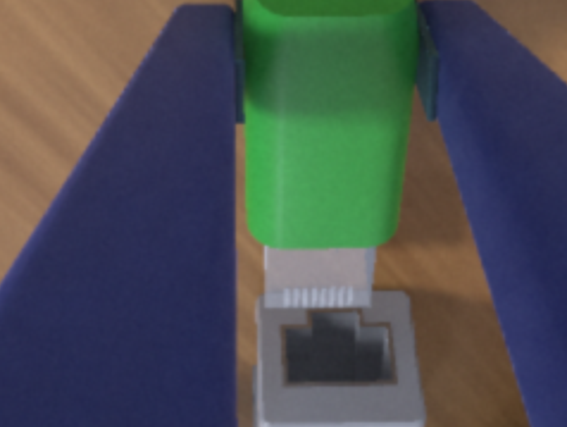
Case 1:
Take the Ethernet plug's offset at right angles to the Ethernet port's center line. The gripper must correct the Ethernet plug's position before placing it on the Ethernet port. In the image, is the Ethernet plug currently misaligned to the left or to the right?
To the left
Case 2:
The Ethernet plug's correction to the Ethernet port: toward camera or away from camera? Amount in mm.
Toward camera, 1.2 mm.
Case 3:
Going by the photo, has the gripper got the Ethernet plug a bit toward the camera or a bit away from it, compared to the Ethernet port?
A bit away from the camera, 1.2 mm.
